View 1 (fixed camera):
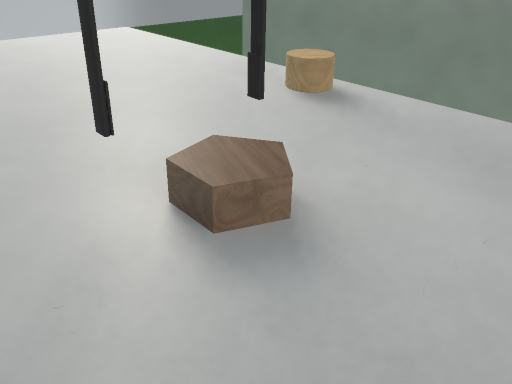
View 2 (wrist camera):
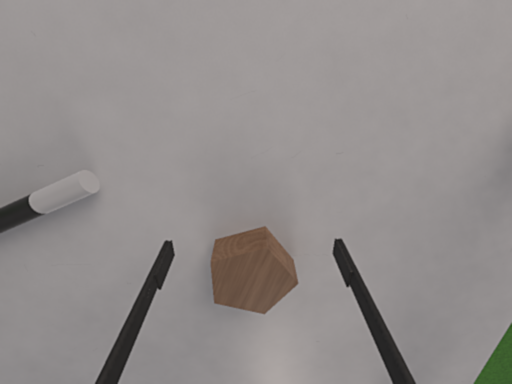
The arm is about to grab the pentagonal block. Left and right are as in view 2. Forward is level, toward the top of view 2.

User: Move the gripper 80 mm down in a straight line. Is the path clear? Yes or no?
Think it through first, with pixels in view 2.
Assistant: Path of the gripper's tip: (253, 246) to (253, 188)
Height above the table: 38 mm to -43 mm
After 39 mm, a finger hits the table at (321, 206).
Answer: No
